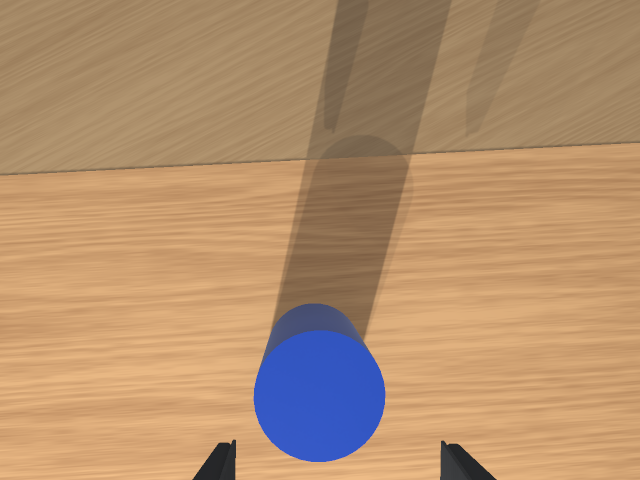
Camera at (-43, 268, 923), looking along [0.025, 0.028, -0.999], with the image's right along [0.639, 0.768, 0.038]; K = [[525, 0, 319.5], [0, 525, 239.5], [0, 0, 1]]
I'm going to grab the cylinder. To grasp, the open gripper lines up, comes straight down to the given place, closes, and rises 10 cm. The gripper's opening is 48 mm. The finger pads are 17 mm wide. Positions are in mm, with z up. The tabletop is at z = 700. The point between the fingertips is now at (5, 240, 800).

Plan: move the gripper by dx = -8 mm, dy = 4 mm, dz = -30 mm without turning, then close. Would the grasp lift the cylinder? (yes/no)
no
